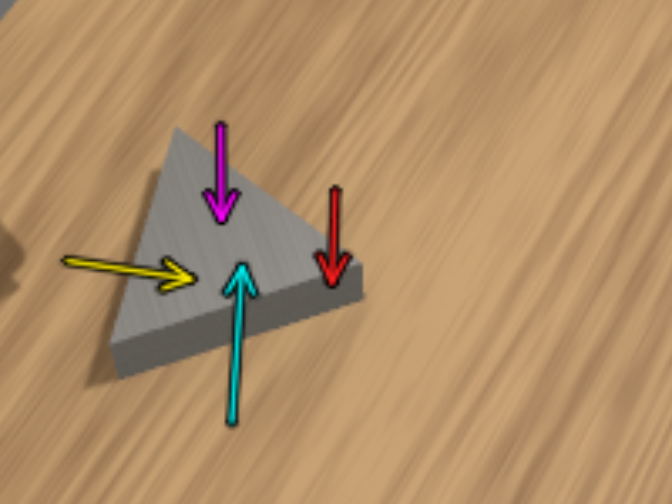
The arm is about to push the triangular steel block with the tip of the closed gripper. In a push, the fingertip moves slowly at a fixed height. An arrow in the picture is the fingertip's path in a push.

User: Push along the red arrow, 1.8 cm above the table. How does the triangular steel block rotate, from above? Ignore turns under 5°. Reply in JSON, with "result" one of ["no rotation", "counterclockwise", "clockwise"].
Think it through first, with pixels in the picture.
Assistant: The push goes from (335, 190) to (332, 282).
In the picture, it goes mostly down.
The center of mass is at (219, 260). Projected to the push's height, it's at (217, 249).
The push's line passes right of the center of mass.
Pushing down, right of the center of mass, turns it clockwise.
Answer: {"result": "clockwise"}
